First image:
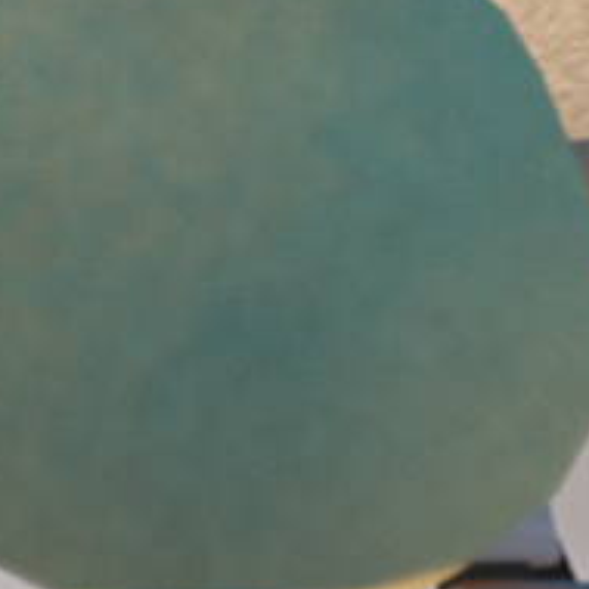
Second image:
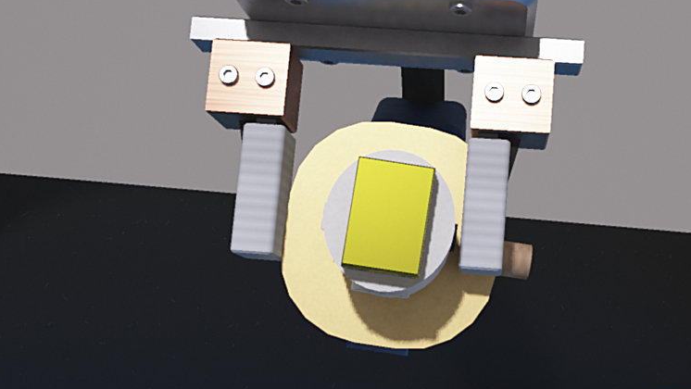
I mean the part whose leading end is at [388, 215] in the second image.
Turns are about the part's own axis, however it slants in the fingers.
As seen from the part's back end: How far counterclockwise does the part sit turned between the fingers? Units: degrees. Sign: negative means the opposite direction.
4

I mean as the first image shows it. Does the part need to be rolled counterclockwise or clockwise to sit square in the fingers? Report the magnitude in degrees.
Clockwise, 4 deg

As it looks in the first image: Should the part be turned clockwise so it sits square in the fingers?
Yes

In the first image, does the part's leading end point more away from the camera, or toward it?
Away

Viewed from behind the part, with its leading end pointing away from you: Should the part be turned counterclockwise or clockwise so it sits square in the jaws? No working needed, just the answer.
Clockwise
